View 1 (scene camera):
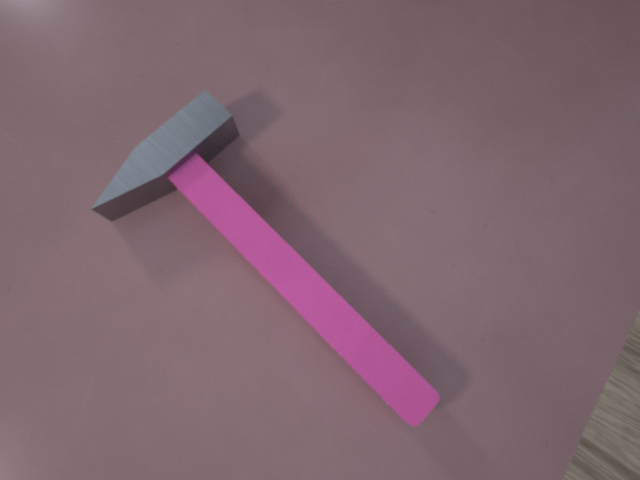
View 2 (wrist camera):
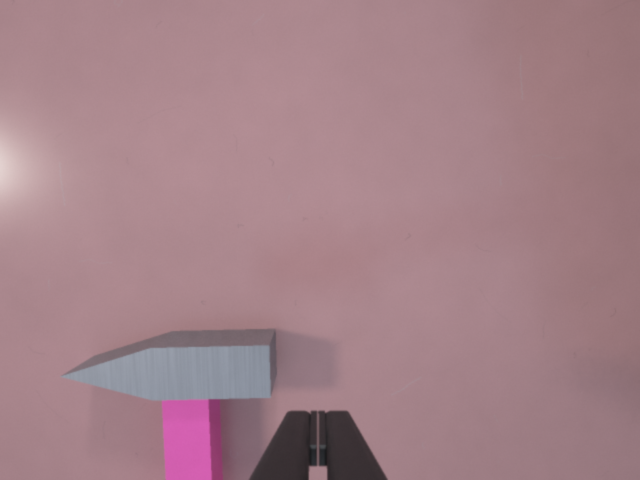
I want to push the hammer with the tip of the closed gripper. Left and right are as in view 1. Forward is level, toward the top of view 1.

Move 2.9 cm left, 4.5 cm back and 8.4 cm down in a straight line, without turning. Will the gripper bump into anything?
Yes
